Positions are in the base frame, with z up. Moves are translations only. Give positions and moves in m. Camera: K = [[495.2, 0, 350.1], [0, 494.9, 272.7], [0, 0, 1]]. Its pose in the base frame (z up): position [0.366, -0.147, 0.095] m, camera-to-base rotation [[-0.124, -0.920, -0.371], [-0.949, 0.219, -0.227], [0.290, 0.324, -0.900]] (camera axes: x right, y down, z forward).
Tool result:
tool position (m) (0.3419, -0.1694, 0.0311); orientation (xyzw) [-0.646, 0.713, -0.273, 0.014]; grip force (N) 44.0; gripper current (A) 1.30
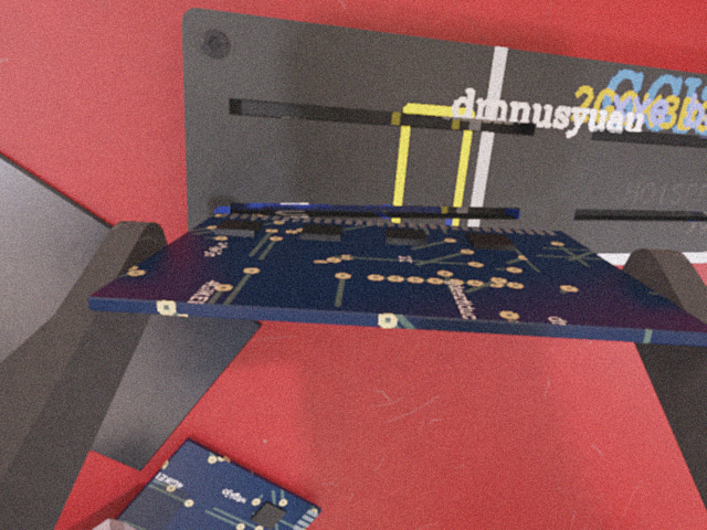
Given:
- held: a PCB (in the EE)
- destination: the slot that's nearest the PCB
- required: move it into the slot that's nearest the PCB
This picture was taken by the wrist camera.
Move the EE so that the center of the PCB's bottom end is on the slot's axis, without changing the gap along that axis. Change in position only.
(-0.0009, -0.0049, 0.0000)
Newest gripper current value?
1.30 A
